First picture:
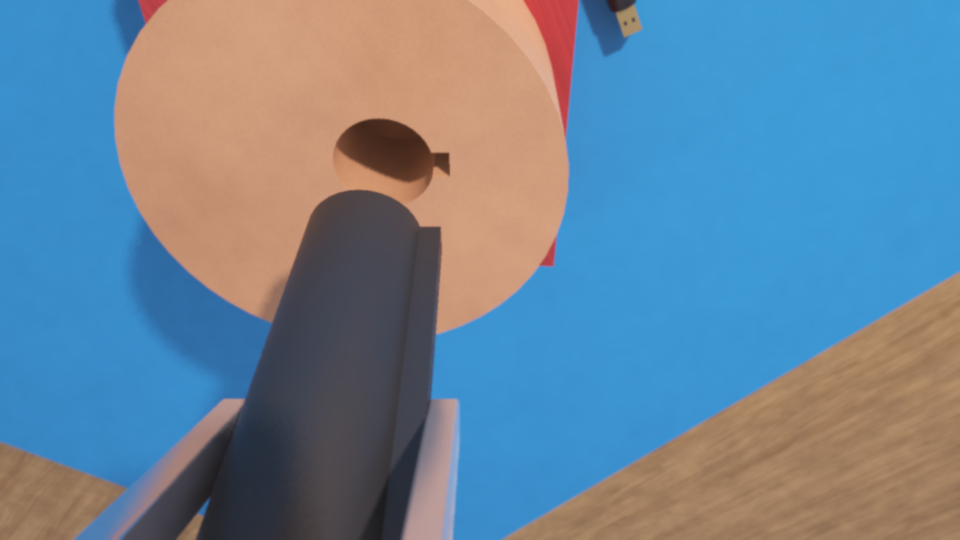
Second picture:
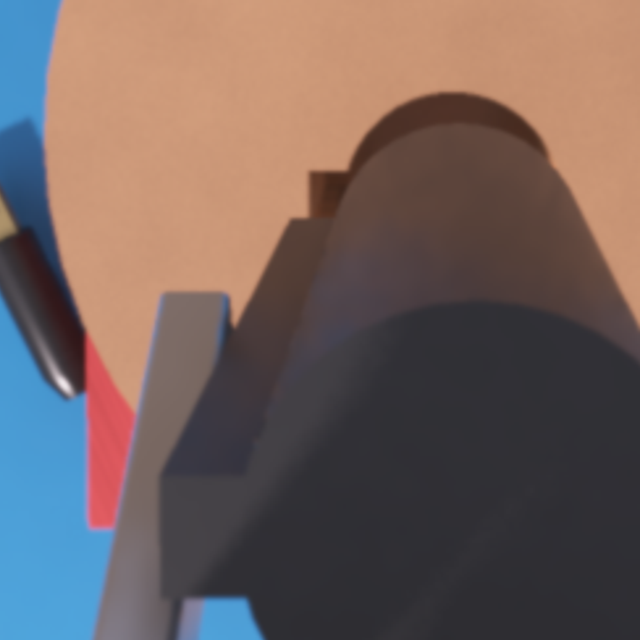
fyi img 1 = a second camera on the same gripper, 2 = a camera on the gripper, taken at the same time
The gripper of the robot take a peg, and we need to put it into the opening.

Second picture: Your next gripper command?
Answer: It's lined up and straight, so push it straight in.
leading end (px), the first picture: (365, 238)
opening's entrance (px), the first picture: (383, 164)
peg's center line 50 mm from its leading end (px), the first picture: (335, 370)
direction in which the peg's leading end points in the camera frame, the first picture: [0.00, -0.63, 0.77]
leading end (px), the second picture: (458, 249)
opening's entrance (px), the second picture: (452, 200)
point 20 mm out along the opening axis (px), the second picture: (454, 222)
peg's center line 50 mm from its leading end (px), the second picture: (464, 344)
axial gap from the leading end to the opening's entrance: 41.3 mm
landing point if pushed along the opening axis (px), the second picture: (452, 200)
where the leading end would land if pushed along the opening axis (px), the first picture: (383, 164)
